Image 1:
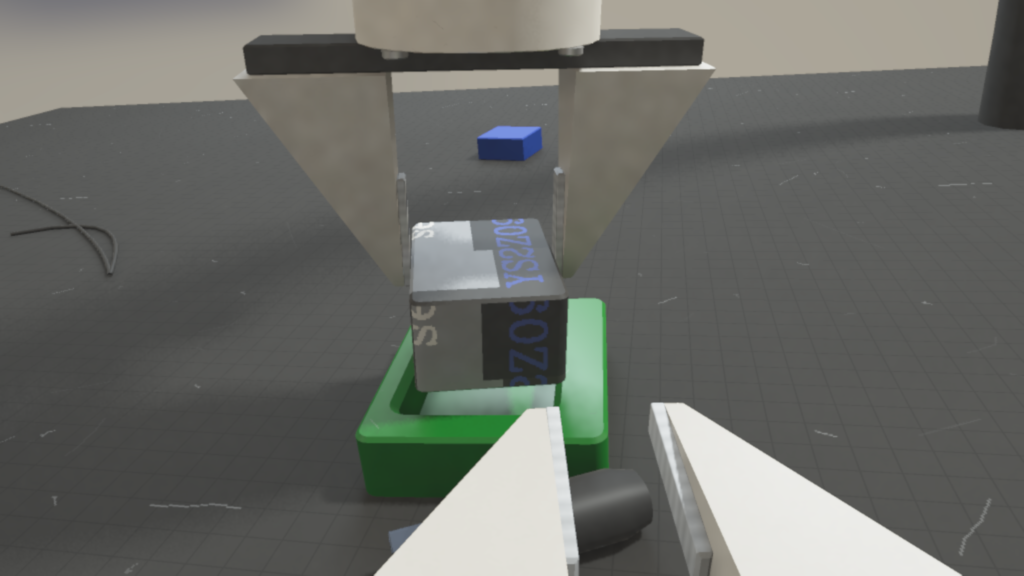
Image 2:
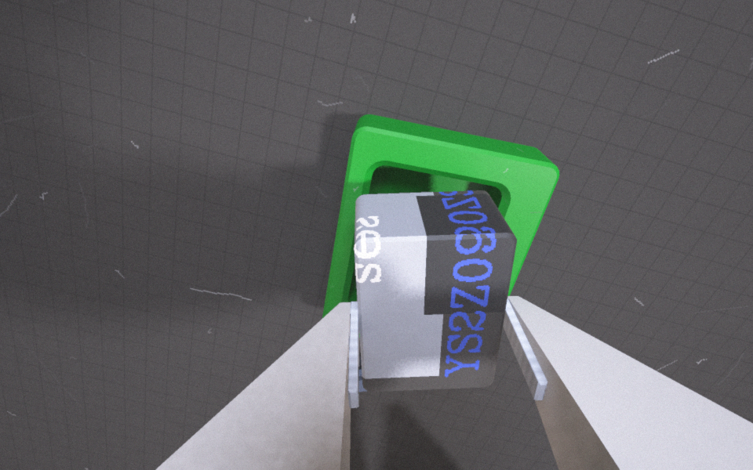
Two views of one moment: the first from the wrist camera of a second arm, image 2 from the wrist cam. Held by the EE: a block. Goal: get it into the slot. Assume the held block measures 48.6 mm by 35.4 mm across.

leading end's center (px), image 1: (484, 337)
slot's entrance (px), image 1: (487, 355)
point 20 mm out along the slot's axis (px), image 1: (480, 287)
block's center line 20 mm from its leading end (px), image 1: (483, 268)
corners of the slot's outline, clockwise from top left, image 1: (437, 314), (561, 311), (551, 410), (394, 410)
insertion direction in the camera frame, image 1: [0.07, 0.91, 0.41]
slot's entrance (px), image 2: (419, 255)
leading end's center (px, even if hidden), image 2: (420, 267)
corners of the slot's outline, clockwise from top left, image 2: (374, 165), (507, 191), (456, 330), (345, 310)
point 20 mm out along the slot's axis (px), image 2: (423, 295)
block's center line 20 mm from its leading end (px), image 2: (429, 313)
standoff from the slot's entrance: 5.8 mm
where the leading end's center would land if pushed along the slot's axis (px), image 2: (419, 257)
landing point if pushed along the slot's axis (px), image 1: (486, 356)
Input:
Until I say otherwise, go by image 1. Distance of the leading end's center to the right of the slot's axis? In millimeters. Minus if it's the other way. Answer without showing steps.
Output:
-0.1
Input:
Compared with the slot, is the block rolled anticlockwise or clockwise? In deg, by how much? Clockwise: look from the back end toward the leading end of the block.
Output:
anticlockwise, 12°
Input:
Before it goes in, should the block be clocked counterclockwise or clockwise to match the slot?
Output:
clockwise
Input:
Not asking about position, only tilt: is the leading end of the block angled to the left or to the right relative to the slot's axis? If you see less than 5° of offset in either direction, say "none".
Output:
none
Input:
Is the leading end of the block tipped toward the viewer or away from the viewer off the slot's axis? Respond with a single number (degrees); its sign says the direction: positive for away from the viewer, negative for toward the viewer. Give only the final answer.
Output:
2
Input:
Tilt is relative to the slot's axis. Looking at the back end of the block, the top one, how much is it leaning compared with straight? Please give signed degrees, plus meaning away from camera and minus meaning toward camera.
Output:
-2°
